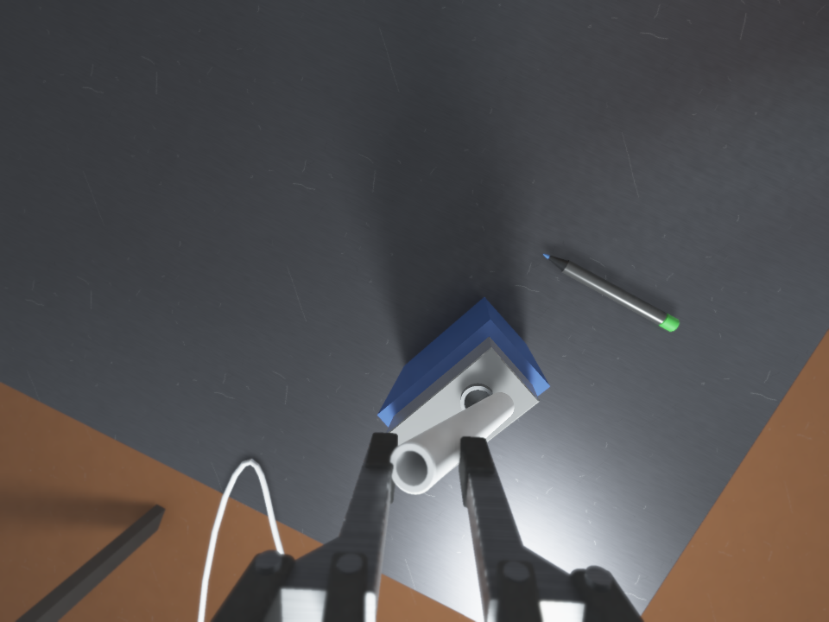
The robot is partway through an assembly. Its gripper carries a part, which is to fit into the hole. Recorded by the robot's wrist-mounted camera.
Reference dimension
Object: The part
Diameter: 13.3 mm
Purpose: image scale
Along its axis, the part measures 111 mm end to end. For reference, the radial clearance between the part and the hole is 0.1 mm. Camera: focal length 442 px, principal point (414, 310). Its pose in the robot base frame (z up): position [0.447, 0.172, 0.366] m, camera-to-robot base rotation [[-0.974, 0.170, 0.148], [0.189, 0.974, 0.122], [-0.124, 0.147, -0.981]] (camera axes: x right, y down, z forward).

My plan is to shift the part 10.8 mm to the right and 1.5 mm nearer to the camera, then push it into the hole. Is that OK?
No. That move goes the wrong way. Swing the part's back end 14 deg to the right and 13 deg further from the camera, pivoting on its tip. Shift the part 10.8 mm to the left and 1.5 mm nearer to the camera. Then guide it straight in.
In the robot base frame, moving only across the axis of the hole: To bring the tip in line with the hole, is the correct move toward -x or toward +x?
+x
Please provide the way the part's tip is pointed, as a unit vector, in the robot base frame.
[-0.23, 0.23, -0.94]
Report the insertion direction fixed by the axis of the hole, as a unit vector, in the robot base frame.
[0.00, 0.00, -1.00]
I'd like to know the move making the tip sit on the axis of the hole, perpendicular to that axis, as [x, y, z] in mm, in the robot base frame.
[10.7, -2.1, 0.0]
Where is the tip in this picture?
(500, 405)
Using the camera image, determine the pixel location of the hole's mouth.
(478, 403)
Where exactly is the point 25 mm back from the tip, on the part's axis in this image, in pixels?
(488, 414)
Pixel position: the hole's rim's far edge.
(479, 415)
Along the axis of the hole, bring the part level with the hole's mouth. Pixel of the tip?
(500, 404)
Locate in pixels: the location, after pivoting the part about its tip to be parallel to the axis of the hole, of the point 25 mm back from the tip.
(504, 426)
